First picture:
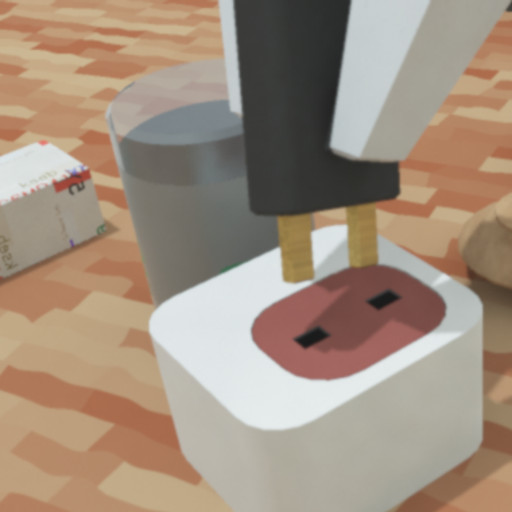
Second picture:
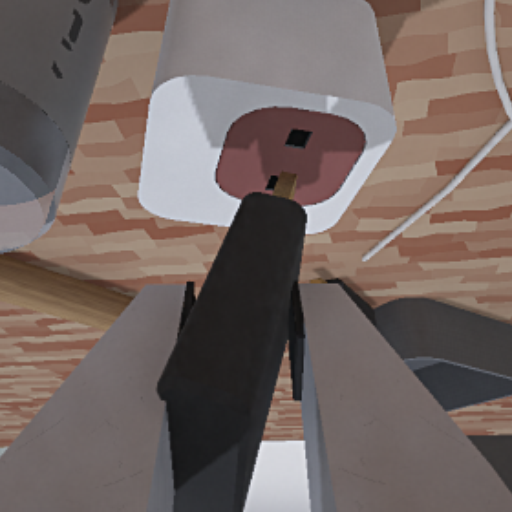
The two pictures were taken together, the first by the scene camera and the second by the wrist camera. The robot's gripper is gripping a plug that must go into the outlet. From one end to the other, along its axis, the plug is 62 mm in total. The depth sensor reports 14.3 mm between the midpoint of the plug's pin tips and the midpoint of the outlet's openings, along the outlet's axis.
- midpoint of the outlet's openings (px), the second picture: [287, 162]
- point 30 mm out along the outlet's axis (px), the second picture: [289, 269]
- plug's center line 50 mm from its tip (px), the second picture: [222, 396]
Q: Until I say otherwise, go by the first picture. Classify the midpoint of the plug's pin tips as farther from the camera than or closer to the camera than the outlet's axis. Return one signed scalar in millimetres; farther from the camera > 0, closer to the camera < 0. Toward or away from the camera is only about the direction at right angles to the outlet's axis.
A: -1.5
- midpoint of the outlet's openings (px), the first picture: [348, 317]
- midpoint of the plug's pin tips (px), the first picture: [332, 273]
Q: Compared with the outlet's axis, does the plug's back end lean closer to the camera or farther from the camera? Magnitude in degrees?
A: farther, 24°
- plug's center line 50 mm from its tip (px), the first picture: [318, 51]
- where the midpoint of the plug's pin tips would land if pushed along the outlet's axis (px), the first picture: [338, 322]
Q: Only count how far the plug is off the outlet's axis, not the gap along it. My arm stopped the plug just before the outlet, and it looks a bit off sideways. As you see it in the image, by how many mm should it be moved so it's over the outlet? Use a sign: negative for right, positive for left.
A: -2.6 mm
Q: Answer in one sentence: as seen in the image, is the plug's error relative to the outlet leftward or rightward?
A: Its error is leftward.
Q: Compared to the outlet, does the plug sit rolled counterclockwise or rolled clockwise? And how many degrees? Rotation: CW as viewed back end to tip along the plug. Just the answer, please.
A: counterclockwise, 12°
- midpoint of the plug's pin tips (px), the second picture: [284, 215]
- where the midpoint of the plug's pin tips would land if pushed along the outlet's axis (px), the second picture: [283, 168]
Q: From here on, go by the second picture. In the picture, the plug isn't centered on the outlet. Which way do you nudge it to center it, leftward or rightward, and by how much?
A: Rightward, 1.0 mm
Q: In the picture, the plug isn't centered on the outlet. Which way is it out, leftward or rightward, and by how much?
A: Leftward, 1.0 mm
